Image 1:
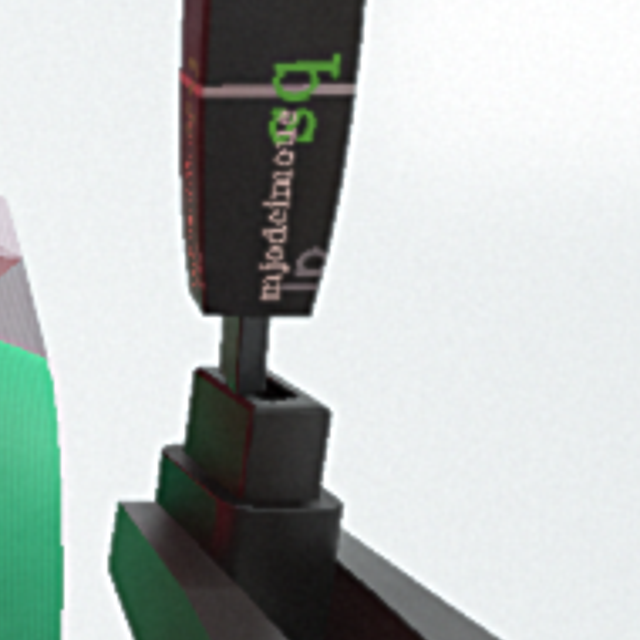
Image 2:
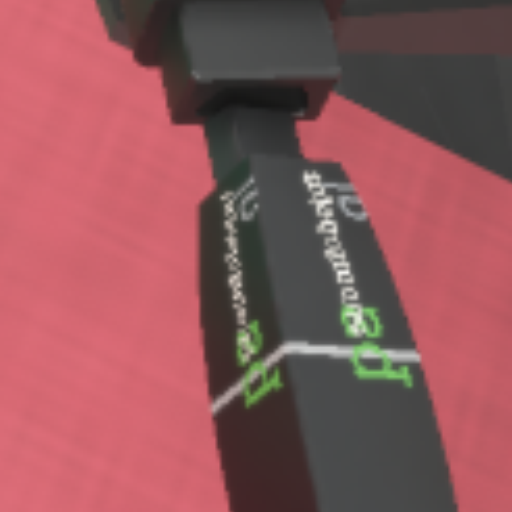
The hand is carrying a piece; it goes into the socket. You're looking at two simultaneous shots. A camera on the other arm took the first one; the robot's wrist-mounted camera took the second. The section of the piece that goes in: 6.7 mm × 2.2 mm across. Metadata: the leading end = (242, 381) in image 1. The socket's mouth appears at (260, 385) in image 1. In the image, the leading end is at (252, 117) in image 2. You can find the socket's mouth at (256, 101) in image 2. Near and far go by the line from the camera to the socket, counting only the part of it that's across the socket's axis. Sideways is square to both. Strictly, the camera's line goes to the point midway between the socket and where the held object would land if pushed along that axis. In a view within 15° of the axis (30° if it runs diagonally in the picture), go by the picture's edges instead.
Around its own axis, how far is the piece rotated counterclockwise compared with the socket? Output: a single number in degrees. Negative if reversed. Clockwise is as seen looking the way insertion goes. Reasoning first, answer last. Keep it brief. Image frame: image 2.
Across its leading end, its midline runs from (209, 112) to (296, 121)
Matched to the socket, that would run from (204, 119) to (301, 115)
So it's rolled about 13° clockwise
Answer: -13

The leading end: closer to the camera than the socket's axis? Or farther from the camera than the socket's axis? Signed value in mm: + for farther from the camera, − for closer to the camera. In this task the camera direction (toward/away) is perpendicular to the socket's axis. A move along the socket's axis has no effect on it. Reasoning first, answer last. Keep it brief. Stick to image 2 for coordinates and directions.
Image 2: leading end at (252, 117), socket at (256, 101)
Image 1: leading end at (242, 381), socket at (260, 385)
Let g be the gap along the axis, d the offset away from image 2's camera, and s the offset to the right in image 2
s ≈ -0.5 mm
In image 2 it looks 1.0 mm out along the axis: 0.81 g + 0.58 d = 1.0
In image 1 it looks 0.1 mm out along the axis: 0.97 g - 0.2 d - 0.17 s = 0.1
Solving: g = 0.3 mm, d = 1.3 mm
Answer: 1.3

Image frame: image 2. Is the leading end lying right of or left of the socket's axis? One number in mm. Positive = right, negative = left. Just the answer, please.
-0.5

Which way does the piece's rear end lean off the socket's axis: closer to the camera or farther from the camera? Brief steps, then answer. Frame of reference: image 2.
If it were straight, the piece would be seen about 55° from end-on
It's seen about 59° from end-on
Its rear end leans 59 - 55 = 4° farther from the camera, so its leading end points closer to the camera
Answer: Farther

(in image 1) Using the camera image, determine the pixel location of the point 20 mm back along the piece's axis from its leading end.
(263, 88)

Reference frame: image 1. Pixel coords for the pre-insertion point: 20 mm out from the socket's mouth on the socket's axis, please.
(300, 92)

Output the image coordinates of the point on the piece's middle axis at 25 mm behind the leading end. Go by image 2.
(327, 450)

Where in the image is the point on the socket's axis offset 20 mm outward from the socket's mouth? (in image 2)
(318, 354)

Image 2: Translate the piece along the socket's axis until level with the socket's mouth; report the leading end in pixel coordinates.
(252, 113)

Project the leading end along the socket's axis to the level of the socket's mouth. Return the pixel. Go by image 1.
(241, 385)
